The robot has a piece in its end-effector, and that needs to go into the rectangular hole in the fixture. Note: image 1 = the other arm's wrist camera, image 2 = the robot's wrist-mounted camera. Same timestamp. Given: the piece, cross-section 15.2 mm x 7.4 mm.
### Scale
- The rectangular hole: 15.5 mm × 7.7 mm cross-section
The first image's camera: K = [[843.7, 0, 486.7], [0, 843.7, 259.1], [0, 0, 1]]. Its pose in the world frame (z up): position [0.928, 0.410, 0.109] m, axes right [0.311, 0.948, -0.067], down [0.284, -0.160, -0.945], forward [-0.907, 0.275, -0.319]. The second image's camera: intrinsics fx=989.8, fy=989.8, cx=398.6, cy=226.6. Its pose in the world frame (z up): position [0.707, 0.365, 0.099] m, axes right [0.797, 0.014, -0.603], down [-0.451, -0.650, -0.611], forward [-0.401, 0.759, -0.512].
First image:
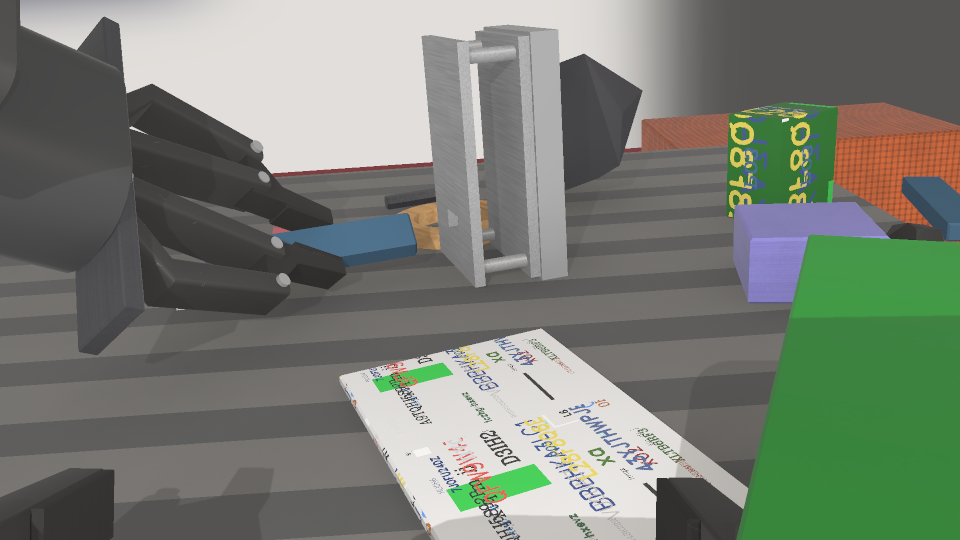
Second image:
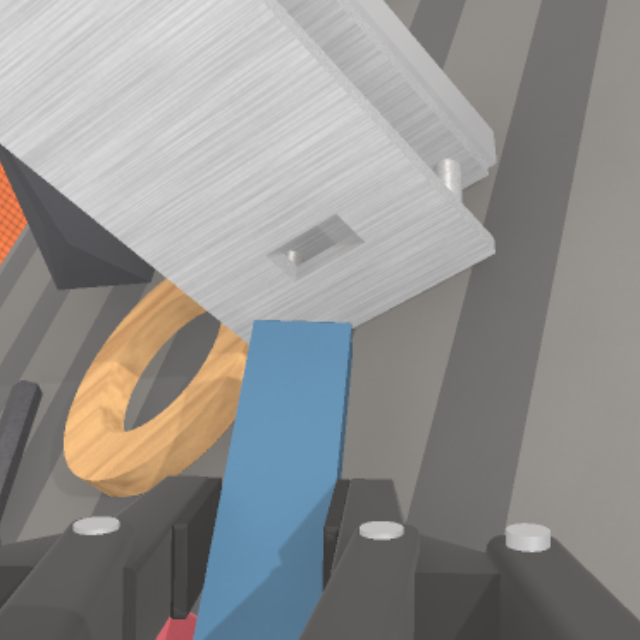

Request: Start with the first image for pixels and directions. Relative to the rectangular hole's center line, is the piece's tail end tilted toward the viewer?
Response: no

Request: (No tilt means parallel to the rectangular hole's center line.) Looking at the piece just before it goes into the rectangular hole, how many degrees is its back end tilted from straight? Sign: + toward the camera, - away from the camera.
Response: -3°

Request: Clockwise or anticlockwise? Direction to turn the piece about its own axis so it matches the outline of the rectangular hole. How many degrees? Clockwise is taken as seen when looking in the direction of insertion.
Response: anticlockwise, 37 degrees

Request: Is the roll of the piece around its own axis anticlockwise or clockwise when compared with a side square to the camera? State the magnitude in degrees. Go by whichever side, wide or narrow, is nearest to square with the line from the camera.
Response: anticlockwise, 36 degrees

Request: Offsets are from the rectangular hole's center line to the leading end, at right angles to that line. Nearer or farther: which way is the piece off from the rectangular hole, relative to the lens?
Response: Farther

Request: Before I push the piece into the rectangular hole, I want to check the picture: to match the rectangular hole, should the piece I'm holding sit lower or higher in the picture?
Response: higher

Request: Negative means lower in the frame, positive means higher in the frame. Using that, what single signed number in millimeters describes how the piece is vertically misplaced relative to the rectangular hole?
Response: -2 mm
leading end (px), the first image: (413, 233)
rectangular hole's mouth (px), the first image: (453, 222)
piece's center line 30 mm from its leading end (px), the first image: (334, 246)
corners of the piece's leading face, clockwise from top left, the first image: (409, 215), (417, 243), (416, 252), (409, 224)
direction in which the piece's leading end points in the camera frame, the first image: [0.96, -0.17, 0.22]
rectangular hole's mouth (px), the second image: (315, 248)
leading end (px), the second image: (304, 333)
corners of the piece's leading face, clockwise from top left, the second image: (260, 319), (347, 322), (348, 346), (263, 343)
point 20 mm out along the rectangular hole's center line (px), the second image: (304, 336)
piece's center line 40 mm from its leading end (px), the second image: (271, 568)
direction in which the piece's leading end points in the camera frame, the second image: [0.04, -0.68, 0.73]
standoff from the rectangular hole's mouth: 16 mm
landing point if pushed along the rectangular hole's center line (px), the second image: (312, 266)
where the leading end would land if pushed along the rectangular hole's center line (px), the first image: (452, 227)
